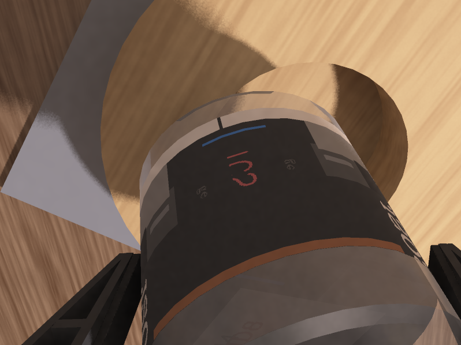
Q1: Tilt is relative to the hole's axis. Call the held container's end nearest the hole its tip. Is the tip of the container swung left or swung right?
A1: It's swung left.

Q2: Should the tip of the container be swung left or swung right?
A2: It should be swung right.

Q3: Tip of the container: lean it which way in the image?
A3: Right

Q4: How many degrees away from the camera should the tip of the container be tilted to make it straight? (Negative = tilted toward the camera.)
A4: 14°

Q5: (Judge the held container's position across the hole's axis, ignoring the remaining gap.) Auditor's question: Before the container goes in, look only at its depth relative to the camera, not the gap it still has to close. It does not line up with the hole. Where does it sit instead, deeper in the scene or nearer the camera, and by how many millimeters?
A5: Nearer the camera, 8.6 mm

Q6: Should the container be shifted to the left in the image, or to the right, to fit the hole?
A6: It should be shifted to the right.

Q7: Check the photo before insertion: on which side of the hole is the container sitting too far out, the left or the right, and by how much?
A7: The left, 19.9 mm
